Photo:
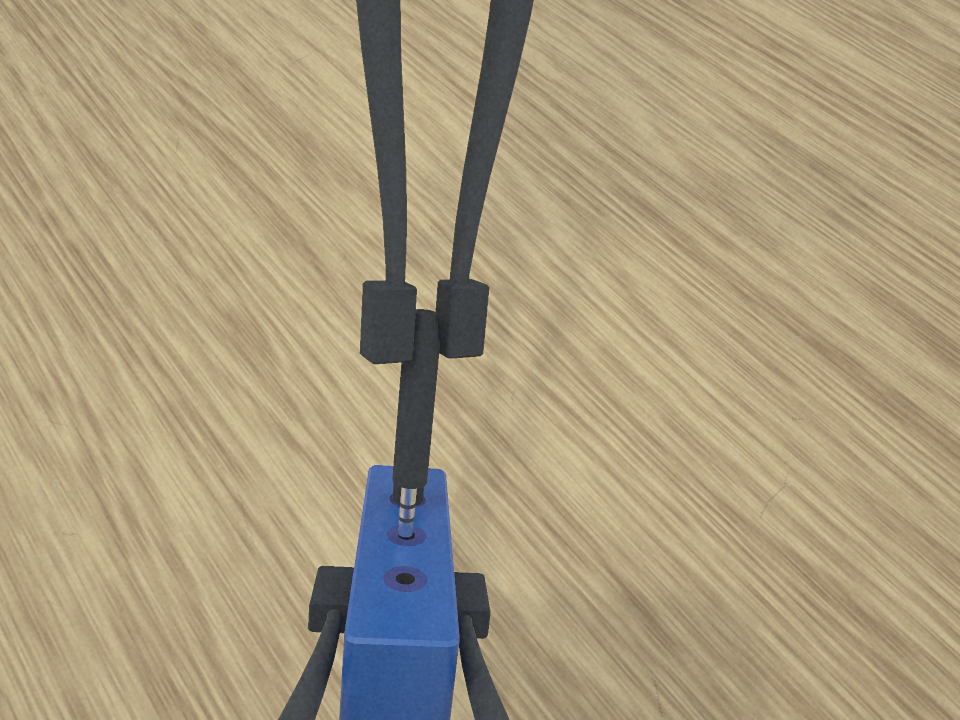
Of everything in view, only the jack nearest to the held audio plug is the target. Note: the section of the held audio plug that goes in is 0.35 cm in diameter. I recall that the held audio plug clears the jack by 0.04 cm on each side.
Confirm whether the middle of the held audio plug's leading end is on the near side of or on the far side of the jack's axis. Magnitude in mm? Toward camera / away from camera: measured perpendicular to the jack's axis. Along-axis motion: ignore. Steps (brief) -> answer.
Tip at (405, 535), jack at (406, 535)
Gap along the axis ≈ 1.3 mm
Pushed straight in, it lands at (404, 540)
Its miss has a component of 4.9 px to the near side
Scale that way ≈ 2.24 px/mm
Offset = 4.9 / 2.24 = 2.2 mm
Final answer: near side, 2.2 mm
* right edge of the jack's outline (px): (415, 535)
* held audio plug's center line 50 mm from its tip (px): (422, 328)
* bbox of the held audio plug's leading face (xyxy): [399, 532, 410, 537]
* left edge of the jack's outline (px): (397, 534)
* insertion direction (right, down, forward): [-0.10, 0.95, 0.29]
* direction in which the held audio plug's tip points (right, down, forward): [-0.10, 0.95, 0.29]
